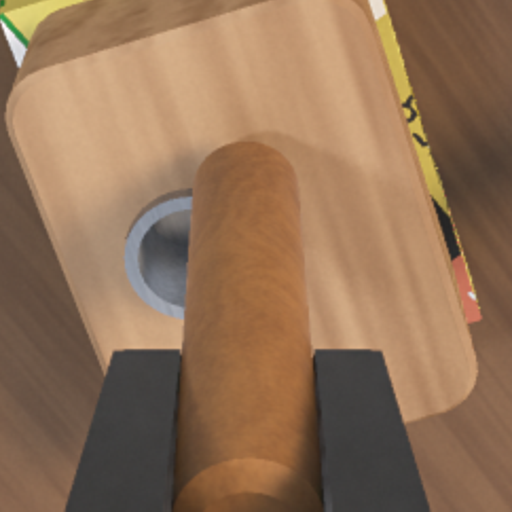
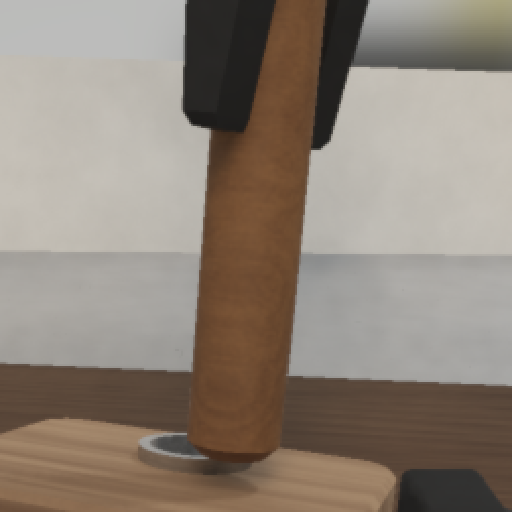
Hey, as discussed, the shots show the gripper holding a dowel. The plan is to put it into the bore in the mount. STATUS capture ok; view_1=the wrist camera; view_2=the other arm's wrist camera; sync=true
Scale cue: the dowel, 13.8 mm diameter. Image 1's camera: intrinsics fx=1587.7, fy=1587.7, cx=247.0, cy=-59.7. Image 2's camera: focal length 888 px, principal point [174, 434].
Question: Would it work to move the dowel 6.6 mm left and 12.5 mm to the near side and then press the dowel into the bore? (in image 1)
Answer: Not yet. That move goes the wrong way. Shift the dowel 6.6 mm left and 12.5 mm to the far side. Then push it straight in.
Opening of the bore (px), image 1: [193, 259]
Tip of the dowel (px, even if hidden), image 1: [245, 183]
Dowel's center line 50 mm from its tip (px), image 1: [247, 397]
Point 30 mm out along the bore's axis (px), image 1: [184, 385]
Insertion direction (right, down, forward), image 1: [0.00, -0.30, 0.95]
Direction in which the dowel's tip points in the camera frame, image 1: [0.00, -0.29, 0.96]
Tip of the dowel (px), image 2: [232, 454]
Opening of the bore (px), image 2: [196, 445]
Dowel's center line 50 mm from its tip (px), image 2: [264, 95]
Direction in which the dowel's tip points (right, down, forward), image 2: [-0.07, 0.97, 0.23]
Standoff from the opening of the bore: 2.0 mm
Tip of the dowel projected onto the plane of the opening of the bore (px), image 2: [231, 467]
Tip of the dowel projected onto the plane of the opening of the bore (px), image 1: [245, 176]
